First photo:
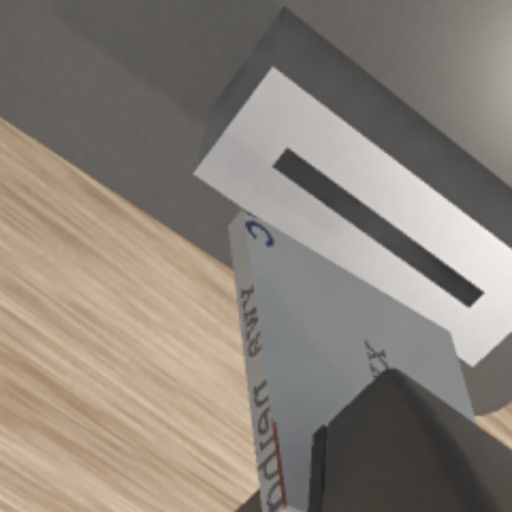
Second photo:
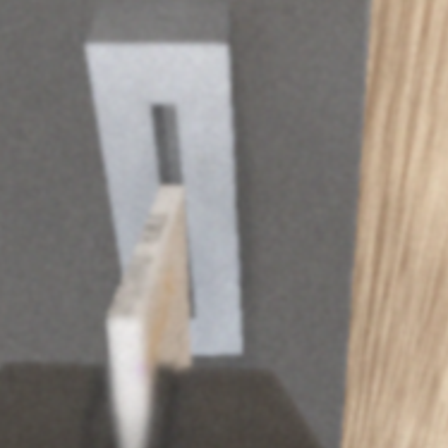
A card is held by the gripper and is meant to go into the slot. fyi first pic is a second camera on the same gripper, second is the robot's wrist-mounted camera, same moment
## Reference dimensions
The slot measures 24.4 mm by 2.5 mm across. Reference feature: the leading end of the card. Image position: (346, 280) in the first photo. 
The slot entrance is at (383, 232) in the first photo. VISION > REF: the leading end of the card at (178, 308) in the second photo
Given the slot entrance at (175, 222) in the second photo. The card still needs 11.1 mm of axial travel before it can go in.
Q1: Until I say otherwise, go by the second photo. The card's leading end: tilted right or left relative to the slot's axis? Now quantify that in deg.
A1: 3.5° right

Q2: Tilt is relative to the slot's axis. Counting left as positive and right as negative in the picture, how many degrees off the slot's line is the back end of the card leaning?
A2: 3.5°

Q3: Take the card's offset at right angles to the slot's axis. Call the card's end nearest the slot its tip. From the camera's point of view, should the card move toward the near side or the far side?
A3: Toward the near side.

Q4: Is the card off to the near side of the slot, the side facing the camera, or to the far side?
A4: far

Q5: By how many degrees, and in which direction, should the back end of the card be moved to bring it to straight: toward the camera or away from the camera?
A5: 11.3°, away from the camera

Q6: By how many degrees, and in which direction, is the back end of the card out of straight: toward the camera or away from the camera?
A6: 11.3°, toward the camera

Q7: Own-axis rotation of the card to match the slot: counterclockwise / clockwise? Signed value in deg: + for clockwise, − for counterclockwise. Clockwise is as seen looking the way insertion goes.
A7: -2.1

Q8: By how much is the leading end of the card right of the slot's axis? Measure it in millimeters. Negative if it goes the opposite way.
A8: 1.1

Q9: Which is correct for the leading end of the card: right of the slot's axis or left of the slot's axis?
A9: right

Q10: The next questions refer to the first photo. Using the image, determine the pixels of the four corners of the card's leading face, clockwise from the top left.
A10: (242, 206), (450, 330), (435, 344), (228, 224)

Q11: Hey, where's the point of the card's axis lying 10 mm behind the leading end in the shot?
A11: (362, 358)

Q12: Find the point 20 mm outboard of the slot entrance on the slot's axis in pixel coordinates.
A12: (378, 359)

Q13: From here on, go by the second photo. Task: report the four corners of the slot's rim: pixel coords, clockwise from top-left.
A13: (150, 103), (176, 103), (196, 318), (175, 318)

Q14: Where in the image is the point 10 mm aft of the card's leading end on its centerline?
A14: (168, 349)

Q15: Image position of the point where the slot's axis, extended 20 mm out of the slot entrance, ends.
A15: (165, 331)

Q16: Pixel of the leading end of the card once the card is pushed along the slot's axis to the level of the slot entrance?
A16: (183, 251)

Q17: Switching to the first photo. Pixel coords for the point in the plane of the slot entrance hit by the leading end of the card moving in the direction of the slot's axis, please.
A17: (351, 215)

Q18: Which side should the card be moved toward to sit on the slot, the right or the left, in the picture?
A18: right

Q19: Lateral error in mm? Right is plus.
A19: -3.1 mm
